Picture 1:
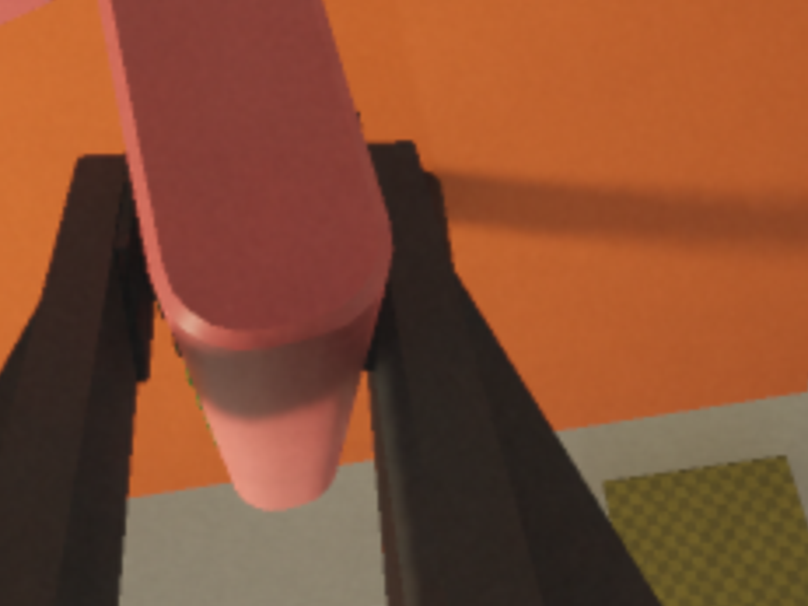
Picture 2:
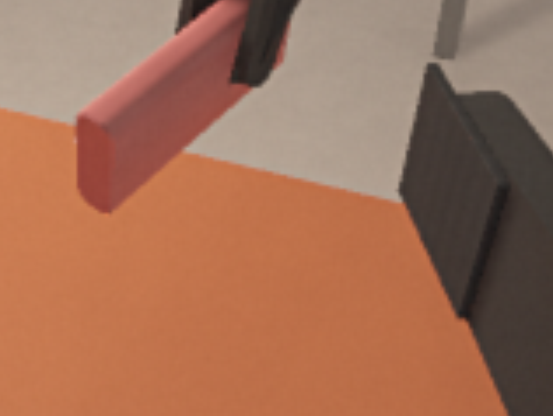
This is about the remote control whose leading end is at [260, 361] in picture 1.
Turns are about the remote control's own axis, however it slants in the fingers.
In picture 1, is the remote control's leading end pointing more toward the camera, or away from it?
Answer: away
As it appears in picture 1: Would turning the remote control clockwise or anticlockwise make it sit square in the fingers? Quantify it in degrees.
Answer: 10.8° clockwise
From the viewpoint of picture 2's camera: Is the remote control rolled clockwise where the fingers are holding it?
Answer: yes
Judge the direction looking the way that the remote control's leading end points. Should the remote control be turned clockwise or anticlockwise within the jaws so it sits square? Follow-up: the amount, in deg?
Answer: 10.8° clockwise
